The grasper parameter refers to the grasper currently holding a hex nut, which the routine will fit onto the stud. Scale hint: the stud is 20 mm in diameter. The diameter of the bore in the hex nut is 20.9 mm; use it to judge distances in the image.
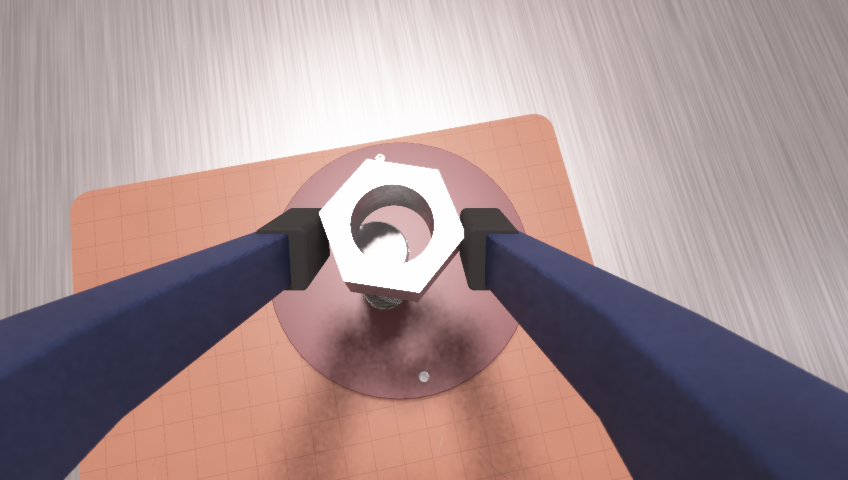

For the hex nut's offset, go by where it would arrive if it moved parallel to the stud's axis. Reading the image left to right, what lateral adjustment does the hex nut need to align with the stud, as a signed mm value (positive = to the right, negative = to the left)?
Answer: -6 mm
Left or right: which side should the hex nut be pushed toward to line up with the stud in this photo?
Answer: left
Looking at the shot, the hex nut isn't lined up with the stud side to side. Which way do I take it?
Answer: Left
